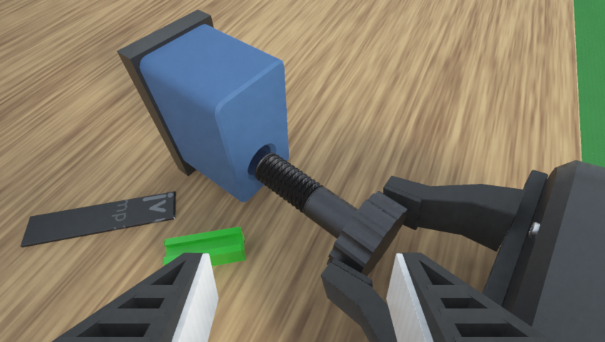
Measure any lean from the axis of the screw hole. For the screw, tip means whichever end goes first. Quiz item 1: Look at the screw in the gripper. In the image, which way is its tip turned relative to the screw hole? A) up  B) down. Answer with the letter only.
A
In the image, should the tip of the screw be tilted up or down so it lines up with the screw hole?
down
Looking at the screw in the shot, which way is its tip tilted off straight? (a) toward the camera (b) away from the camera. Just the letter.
b
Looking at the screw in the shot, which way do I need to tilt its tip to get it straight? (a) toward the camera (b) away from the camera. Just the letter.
a
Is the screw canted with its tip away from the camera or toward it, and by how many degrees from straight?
Tip away from the camera, 3°
